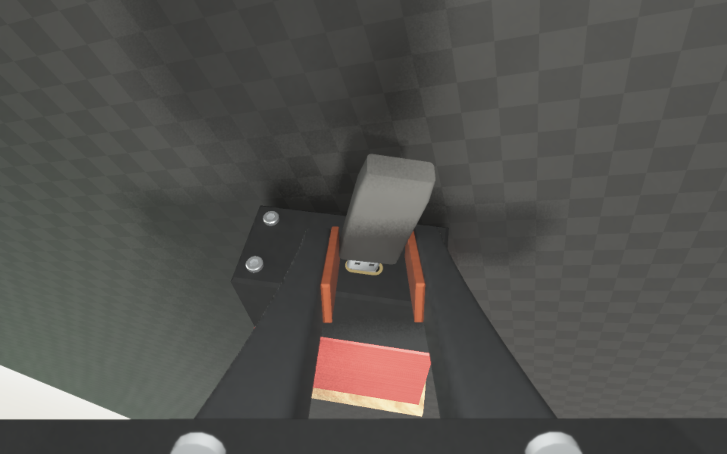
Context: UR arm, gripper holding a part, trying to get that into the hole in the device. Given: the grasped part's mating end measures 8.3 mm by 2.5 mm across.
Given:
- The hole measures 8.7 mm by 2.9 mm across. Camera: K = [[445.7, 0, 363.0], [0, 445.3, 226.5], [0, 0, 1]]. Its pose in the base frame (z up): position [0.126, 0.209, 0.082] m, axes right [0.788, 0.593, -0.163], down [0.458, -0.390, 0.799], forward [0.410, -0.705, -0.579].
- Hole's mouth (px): [364, 266]
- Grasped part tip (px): [362, 266]
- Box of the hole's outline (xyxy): [348, 260, 379, 272]
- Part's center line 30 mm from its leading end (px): [389, 196]
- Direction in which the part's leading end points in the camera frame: [-0.19, 0.55, 0.81]
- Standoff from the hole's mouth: 5.1 mm
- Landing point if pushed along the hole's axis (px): [362, 275]

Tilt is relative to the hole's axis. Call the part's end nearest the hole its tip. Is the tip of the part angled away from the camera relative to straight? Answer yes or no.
yes

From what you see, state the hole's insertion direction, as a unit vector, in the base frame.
[0.62, -0.79, 0.00]

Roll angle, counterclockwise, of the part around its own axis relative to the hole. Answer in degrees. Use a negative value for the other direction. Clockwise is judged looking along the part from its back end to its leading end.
9

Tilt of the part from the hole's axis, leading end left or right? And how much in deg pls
Left, 12 deg

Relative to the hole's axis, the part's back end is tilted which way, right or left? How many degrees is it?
Right, 12 deg

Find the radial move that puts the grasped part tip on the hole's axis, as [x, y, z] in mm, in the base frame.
[-0.1, -0.1, -2.9]
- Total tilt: 13 deg
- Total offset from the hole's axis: 2.9 mm
